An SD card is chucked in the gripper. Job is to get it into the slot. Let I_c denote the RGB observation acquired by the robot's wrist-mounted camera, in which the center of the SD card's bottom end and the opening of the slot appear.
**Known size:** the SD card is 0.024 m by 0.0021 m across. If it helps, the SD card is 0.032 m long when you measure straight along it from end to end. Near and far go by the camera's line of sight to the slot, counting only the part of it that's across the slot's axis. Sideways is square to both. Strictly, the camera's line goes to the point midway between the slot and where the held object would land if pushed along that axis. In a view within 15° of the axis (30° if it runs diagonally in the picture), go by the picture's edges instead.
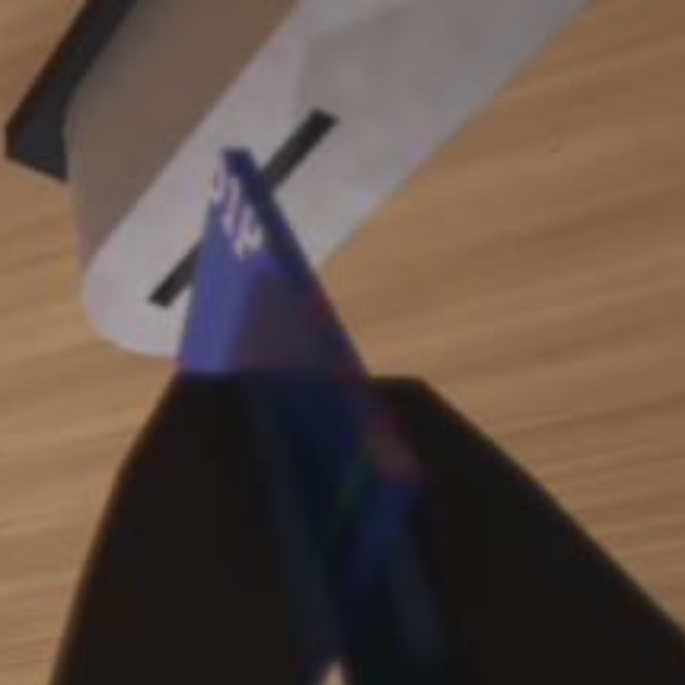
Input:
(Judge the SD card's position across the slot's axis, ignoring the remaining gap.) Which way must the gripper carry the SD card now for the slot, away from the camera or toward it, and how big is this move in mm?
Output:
Away from the camera, 4 mm.
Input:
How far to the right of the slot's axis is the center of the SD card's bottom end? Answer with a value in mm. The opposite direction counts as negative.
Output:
-3
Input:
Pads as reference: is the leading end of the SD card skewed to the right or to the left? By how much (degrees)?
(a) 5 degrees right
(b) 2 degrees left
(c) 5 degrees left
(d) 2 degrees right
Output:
c
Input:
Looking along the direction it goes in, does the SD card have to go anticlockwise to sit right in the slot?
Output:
No
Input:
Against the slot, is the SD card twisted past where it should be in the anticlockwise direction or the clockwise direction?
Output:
anticlockwise
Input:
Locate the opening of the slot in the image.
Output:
(234,217)
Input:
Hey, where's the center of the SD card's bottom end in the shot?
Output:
(205,273)
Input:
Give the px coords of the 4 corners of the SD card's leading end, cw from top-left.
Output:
(219,146), (247,145), (193,378), (170,379)
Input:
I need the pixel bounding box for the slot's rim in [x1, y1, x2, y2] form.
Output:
[144, 107, 340, 309]
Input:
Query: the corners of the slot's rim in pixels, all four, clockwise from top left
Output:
(315,107), (340,120), (167,309), (144,300)
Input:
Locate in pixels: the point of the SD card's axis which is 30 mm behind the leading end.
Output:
(332,582)
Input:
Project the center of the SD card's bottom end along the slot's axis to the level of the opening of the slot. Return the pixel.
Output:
(188,198)
